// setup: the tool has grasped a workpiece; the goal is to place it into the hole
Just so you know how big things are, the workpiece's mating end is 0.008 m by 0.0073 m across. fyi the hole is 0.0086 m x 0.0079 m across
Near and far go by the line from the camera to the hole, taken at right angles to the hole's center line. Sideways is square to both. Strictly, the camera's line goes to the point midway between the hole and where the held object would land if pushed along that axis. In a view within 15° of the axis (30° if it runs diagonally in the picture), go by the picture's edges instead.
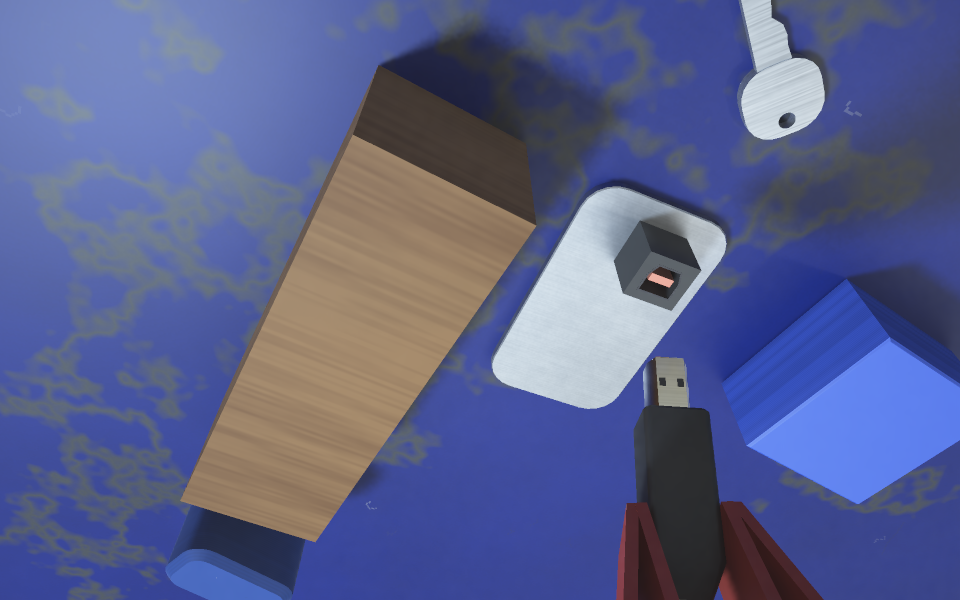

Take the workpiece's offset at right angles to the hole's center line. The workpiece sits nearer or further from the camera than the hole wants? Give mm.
Nearer, 8 mm.
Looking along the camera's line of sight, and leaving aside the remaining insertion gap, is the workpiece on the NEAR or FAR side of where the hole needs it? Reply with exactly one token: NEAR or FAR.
NEAR
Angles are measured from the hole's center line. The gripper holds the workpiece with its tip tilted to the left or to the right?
The tip is tilted to the right.
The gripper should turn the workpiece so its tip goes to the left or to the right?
So the tip goes to the left.
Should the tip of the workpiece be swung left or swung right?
It should be swung left.
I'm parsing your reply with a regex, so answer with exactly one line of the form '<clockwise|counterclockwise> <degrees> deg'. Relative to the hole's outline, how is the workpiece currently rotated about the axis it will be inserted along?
counterclockwise 23 deg
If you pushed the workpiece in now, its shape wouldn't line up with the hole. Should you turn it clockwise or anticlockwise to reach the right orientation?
Turn it clockwise.
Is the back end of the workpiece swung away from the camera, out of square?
Yes
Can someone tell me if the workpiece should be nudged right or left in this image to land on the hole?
It should be nudged right.
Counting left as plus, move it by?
-5 mm
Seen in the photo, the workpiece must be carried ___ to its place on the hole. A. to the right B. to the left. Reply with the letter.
A
